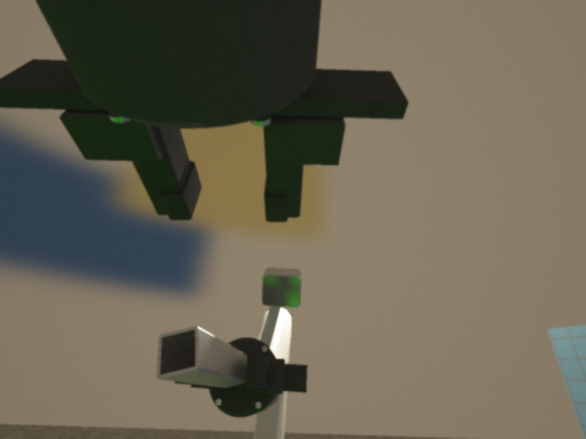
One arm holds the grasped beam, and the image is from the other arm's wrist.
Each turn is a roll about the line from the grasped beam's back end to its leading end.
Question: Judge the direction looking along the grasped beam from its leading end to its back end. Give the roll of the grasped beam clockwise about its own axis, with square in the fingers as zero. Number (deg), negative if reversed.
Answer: -16
